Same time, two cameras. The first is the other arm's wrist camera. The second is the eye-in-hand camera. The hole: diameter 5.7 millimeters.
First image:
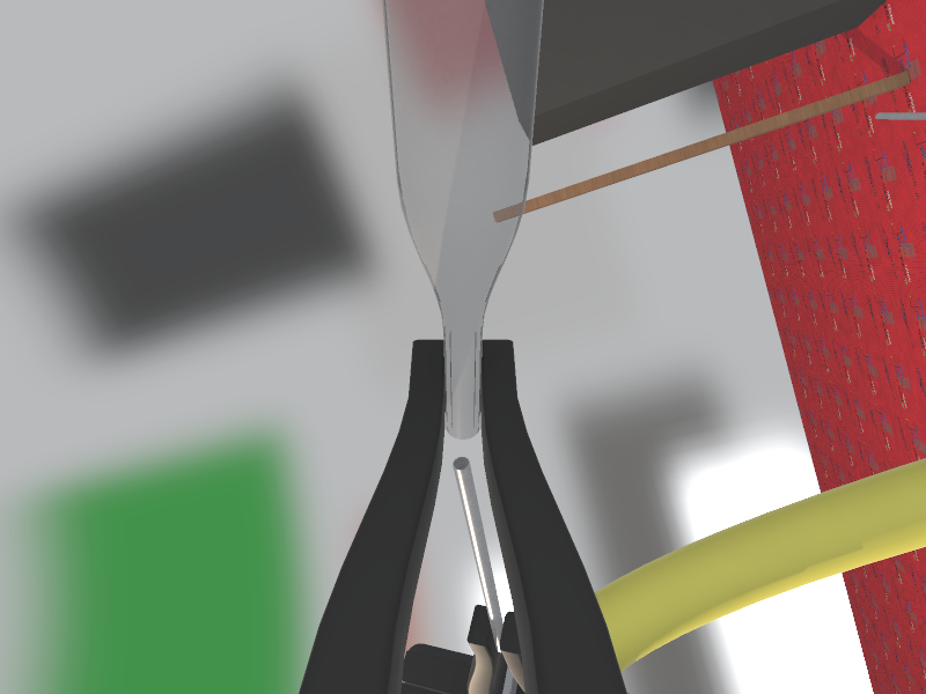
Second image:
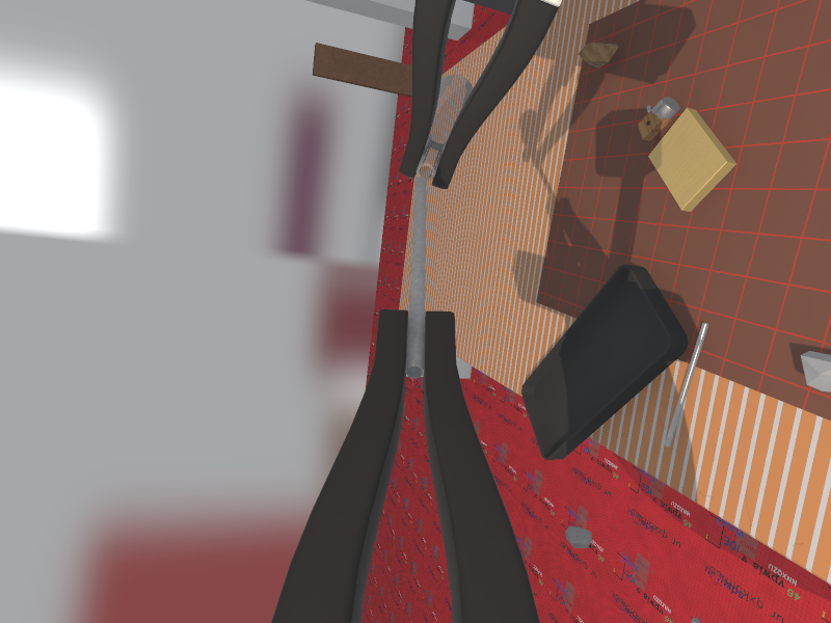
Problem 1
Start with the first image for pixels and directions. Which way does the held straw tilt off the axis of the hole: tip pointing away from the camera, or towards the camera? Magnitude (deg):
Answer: 2.6° away
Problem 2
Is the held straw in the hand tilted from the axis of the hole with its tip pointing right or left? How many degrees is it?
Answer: 8.1° left
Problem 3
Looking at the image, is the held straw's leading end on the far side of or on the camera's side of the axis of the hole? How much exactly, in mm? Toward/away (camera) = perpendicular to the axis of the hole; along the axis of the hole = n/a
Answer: 1.6 mm to the camera's side
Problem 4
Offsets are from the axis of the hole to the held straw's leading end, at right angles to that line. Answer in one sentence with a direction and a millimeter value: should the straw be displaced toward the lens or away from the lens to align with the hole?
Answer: It should be displaced 1.6 mm away from the lens.
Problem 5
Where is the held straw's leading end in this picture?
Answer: (461, 463)
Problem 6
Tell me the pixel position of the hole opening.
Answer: (463, 426)
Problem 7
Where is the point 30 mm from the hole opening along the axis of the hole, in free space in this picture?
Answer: (463, 496)
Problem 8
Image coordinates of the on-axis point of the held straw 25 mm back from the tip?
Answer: (473, 519)
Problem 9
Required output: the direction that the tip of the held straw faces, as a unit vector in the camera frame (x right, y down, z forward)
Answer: [-0.14, -0.77, -0.62]
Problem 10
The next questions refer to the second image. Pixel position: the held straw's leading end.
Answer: (421, 181)
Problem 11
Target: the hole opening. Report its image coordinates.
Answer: (425, 172)
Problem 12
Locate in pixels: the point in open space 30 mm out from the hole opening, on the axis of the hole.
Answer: (413, 204)
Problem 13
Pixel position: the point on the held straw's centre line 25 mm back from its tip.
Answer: (420, 211)
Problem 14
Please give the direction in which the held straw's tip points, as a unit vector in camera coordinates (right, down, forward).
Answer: [0.02, -0.63, 0.78]
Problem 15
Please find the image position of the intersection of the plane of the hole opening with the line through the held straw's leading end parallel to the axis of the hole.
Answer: (425, 168)
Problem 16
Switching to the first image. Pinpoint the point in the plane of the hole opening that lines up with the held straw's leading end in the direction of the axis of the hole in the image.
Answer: (461, 431)
